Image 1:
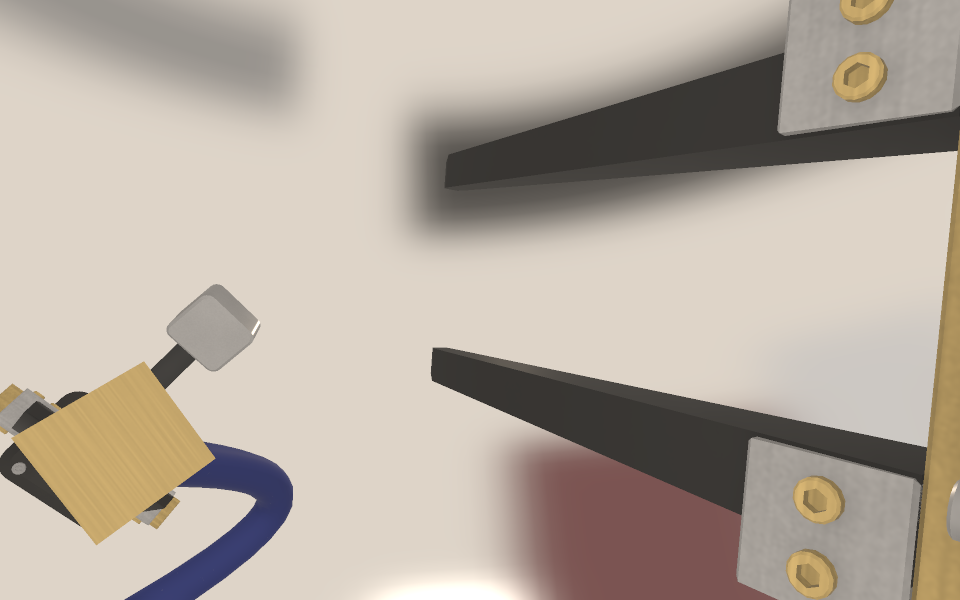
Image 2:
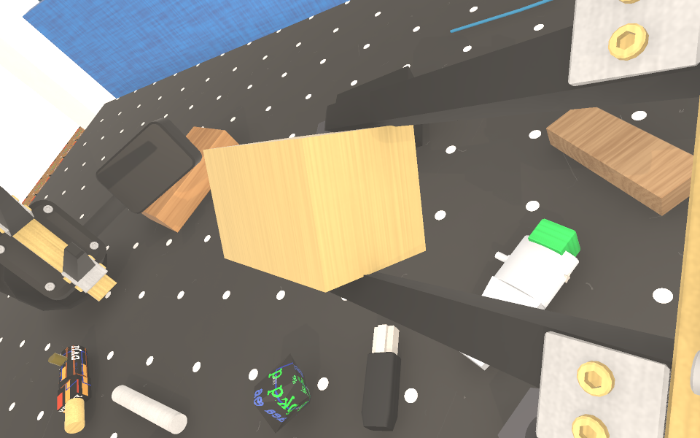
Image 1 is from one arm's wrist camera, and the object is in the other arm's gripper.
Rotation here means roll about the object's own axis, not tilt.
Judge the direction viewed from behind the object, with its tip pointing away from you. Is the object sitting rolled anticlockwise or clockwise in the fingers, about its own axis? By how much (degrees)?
15° anticlockwise
